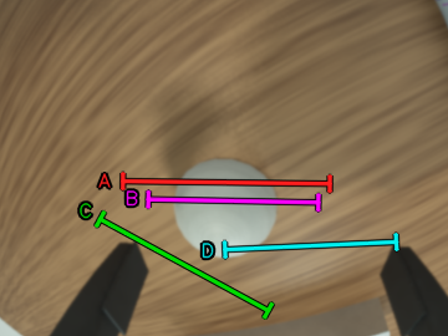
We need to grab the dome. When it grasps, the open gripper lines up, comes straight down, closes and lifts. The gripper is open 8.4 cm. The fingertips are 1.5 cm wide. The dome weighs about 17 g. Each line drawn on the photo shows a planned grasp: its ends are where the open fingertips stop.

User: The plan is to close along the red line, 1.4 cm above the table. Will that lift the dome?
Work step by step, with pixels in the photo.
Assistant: Open fingertips: (122, 181) and (329, 183)
Way in: clear.
The fingers overlap it by 0.6 cm from their tips.
They meet a corner or a slope.
That's too steep for friction to hold.
Answer: No.
